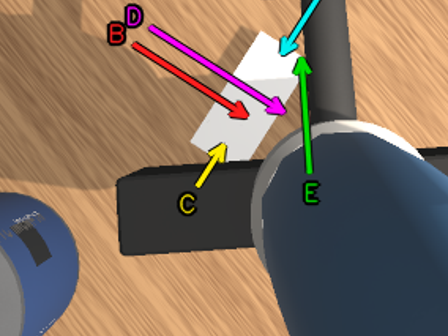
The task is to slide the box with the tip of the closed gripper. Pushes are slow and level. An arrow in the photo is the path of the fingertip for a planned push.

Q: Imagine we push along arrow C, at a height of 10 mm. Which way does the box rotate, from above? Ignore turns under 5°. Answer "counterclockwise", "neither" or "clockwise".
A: neither
